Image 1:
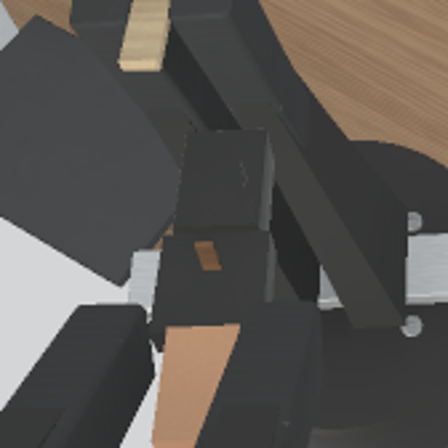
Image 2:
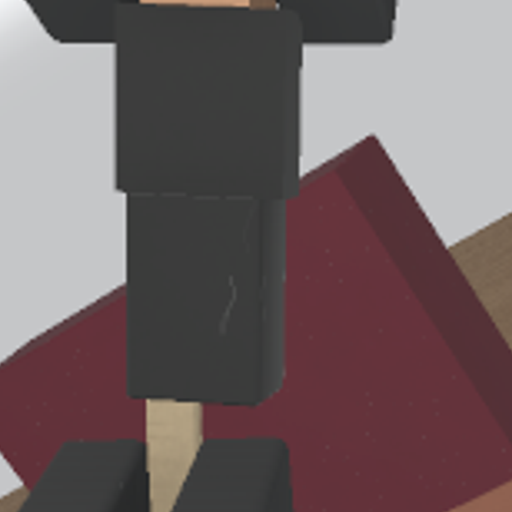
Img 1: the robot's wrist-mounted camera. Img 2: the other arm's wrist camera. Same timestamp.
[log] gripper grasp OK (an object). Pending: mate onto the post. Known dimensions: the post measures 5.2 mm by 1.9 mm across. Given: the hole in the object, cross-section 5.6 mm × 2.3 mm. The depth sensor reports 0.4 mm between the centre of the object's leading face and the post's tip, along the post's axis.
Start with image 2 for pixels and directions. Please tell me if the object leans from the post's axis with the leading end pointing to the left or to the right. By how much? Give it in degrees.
Left, 2 degrees

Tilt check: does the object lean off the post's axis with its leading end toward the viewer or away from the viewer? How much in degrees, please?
Toward, 1 degree

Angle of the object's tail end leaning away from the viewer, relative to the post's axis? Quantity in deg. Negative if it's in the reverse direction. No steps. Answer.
1

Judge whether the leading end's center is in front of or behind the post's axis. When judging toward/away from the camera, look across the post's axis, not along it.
In front

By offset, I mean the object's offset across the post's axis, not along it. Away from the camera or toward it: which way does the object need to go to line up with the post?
away
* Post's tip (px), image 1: (139, 67)
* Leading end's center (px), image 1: (231, 147)
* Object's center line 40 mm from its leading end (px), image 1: (203, 397)
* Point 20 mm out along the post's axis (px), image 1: (112, 190)
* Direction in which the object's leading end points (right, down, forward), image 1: [-0.05, -0.81, 0.59]
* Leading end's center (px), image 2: (207, 393)
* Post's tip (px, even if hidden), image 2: (171, 356)
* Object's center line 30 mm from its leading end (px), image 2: (209, 34)
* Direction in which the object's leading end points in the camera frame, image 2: [-0.04, 0.99, 0.16]
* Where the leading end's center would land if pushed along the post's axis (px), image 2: (207, 397)
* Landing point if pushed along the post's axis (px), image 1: (231, 145)

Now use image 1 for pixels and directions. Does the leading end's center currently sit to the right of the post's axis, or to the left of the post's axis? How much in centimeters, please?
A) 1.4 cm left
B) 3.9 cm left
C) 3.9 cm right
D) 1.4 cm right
D

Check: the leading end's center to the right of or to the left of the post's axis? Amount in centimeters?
Right, 1.4 cm
